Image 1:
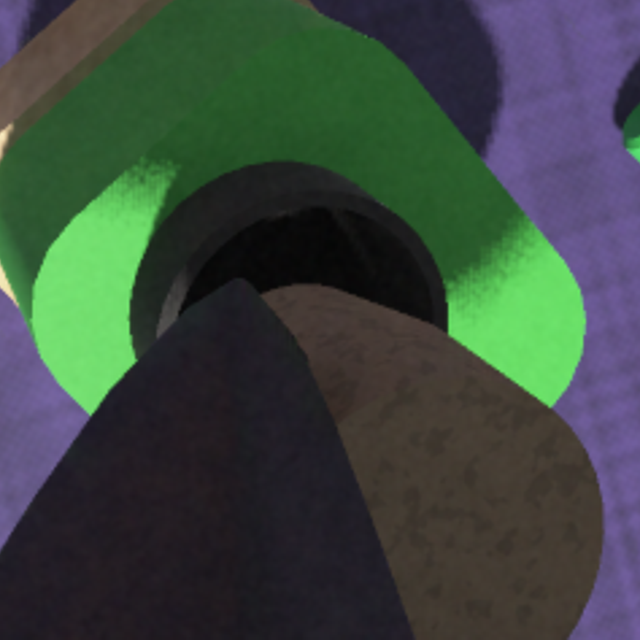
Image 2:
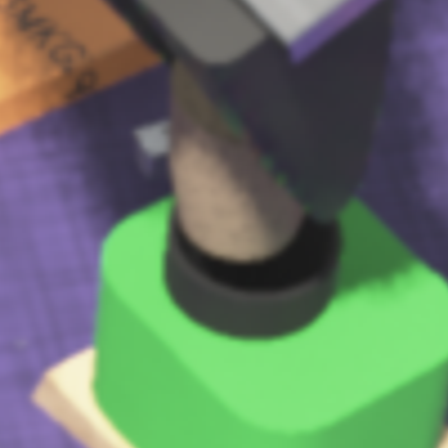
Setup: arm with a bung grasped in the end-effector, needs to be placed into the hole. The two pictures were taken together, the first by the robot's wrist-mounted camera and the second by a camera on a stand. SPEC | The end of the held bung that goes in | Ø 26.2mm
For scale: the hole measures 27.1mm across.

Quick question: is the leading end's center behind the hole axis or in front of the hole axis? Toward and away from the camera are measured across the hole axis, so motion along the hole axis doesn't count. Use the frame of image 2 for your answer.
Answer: in front
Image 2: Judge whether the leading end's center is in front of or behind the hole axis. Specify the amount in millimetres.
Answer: in front, 2.0 mm
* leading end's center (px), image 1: (295, 388)
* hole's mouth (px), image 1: (305, 341)
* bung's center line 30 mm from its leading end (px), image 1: (429, 552)
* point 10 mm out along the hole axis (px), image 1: (343, 382)
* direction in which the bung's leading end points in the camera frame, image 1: [-0.28, -0.14, 0.95]
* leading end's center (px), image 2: (238, 214)
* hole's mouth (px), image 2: (254, 233)
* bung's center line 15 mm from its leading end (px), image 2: (247, 153)
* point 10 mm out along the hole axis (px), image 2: (260, 193)
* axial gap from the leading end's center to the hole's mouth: 6.2 mm
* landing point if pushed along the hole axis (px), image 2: (235, 239)
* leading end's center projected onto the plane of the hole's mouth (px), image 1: (273, 362)
